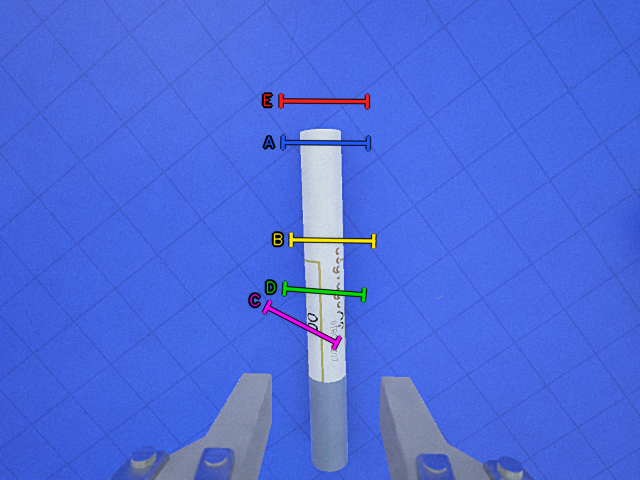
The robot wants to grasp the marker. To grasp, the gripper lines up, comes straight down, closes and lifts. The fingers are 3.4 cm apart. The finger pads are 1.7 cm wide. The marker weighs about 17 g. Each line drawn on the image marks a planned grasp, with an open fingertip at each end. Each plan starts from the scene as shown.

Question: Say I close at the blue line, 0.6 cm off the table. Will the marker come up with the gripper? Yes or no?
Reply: Yes

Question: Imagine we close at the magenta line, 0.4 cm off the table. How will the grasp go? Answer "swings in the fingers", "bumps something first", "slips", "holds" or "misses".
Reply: bumps something first

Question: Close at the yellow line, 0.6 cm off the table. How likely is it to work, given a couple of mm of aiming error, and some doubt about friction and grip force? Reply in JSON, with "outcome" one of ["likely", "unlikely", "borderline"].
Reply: {"outcome": "likely"}

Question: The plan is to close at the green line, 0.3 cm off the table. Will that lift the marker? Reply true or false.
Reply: true
